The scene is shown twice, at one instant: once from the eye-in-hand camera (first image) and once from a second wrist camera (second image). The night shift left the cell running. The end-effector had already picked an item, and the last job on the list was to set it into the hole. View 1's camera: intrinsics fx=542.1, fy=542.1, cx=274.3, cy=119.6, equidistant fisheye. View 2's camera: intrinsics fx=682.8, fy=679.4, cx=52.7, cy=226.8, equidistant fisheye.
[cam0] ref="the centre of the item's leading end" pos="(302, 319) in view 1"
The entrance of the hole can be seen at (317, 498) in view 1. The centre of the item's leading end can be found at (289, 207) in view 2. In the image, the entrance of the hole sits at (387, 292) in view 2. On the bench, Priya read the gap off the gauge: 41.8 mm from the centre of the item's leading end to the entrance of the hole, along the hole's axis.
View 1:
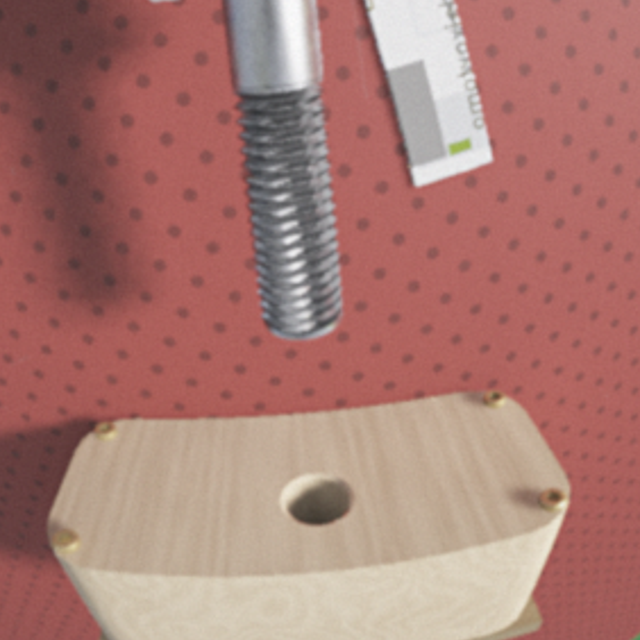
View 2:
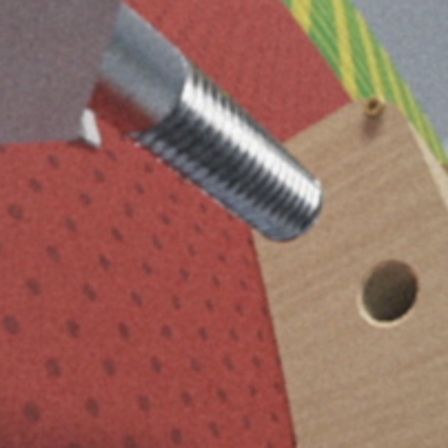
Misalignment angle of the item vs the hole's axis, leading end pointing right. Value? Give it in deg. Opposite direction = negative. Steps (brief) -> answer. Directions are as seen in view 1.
Leading end at (302, 319)
30 mm back along its center line: (281, 118)
If it were straight, that would be at (288, 116)
The difference has a component of 7.5 px left
At about 7.77 px/mm, that's 7.5 / 7.77 = 1.0 mm
Its rear end leans asin(1.0 / 30) = 2° that way, so its leading end points right
Answer: 2

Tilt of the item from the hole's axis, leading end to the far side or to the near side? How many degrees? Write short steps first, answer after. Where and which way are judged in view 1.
If it were straight, the item would be seen about 59° from end-on
It's seen about 57° from end-on
Its rear end leans 59 - 57 = 2° to the near side, so its leading end points to the far side
Answer: Far side, 2 degrees

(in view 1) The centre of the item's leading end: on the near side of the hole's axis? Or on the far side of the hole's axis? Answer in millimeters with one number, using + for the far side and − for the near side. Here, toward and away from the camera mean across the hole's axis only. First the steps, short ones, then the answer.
View 1: leading end at (302, 319), hole at (317, 498)
View 2: leading end at (289, 207), hole at (387, 292)
Let g be the gap along the axis, d the offset away from view 1's camera, and s the offset to the right in view 1
s ≈ -0.6 mm
In view 1 it looks 26.4 mm out along the axis: 0.64 g + 0.77 d = 26.4
In view 2 it looks -0.2 mm across the axis (down is positive): 0.86 d - 0.5 s = -0.2
Solving: g = 41.9 mm, d = -0.6 mm
Answer: -0.6

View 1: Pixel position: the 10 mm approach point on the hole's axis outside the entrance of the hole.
(315, 464)

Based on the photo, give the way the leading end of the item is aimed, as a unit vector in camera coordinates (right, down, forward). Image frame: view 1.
[0.11, 0.97, 0.20]

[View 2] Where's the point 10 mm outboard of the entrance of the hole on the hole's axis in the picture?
(368, 275)

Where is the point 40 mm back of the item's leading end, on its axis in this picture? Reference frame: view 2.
(114, 64)

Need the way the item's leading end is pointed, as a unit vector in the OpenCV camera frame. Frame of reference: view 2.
[0.70, 0.37, 0.61]

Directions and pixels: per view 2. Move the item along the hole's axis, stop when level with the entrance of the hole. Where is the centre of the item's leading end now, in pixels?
(391, 294)

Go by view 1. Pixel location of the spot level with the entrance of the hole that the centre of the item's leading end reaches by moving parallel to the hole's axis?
(314, 501)
